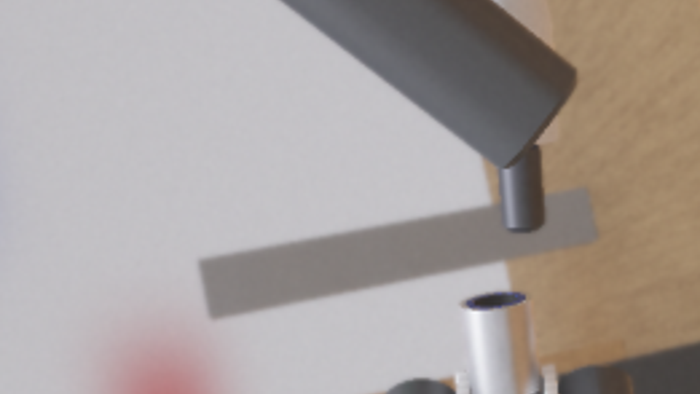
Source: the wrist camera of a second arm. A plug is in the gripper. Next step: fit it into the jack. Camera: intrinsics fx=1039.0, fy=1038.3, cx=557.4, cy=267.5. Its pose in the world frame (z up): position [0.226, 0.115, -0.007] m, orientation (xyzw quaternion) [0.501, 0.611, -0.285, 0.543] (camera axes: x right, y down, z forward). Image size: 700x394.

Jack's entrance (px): [495, 300]
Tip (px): [524, 230]
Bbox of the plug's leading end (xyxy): [509, 227, 540, 233]
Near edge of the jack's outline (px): [496, 306]
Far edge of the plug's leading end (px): [524, 227]
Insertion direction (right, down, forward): [0.10, 0.97, 0.23]
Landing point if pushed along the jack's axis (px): [532, 301]
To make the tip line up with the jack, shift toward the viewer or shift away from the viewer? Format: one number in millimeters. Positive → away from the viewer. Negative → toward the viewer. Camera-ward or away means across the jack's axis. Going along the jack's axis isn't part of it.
2.9
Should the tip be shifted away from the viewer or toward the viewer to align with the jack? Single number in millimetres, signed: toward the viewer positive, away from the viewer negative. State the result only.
-2.9
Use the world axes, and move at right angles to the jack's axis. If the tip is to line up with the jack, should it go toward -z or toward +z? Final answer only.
+z
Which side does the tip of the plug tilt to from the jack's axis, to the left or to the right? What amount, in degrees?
2° left
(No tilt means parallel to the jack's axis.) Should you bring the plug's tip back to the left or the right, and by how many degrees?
The right, 2°
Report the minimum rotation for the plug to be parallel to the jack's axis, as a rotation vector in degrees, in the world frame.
[0, 2, 0]
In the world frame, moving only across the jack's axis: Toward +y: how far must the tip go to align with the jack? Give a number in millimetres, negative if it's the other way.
-3.8
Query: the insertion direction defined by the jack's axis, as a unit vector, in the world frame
[0.99, 0.15, 0.04]
